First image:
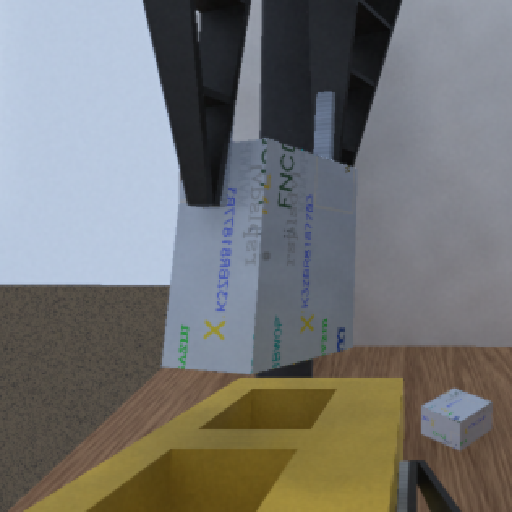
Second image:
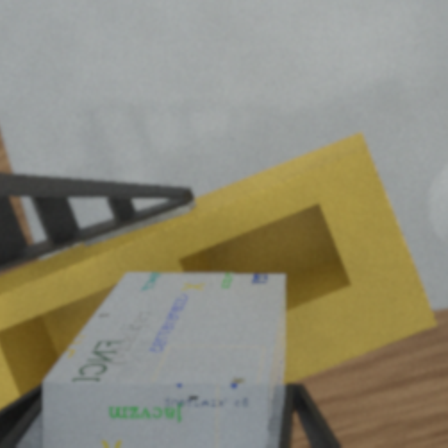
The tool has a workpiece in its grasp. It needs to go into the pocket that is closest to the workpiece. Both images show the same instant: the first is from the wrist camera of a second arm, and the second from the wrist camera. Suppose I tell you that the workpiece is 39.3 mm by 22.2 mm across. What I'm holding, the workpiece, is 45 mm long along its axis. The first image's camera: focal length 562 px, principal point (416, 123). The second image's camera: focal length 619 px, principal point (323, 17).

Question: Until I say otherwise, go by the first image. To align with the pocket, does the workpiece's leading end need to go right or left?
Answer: right

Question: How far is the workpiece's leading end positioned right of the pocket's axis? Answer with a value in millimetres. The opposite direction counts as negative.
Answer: -2.9
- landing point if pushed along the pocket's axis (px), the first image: (263, 422)
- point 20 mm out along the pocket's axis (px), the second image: (256, 307)
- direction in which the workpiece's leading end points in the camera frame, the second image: [0.01, -0.01, 1.00]
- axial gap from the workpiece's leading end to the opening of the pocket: 13.4 mm
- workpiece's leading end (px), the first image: (267, 356)
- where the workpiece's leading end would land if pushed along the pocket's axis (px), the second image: (215, 293)
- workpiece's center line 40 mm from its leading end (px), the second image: (162, 426)
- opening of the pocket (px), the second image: (264, 272)

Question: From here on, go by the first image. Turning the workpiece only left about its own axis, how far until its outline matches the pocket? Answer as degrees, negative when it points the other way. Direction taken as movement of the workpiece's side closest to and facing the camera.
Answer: -22
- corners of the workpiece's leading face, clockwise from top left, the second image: (126, 272), (285, 274), (285, 363), (126, 362)
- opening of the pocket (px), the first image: (277, 406)
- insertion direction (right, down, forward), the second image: [0.01, -0.01, 1.00]
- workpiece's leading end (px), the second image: (205, 318)

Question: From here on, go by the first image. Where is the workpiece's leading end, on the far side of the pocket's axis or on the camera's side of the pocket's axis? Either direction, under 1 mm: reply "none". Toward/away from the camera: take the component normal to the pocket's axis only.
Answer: camera's side

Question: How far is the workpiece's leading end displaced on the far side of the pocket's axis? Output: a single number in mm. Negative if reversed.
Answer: -14.2

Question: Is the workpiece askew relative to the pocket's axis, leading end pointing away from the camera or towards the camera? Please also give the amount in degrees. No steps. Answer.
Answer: 0°
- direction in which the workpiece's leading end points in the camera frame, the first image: [0.00, 0.97, -0.25]
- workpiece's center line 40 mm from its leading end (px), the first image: (278, 180)
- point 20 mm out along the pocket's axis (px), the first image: (282, 319)

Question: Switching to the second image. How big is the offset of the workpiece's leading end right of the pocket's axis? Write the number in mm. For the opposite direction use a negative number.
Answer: -10.9

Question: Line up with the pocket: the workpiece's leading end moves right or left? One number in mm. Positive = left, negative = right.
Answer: -10.9
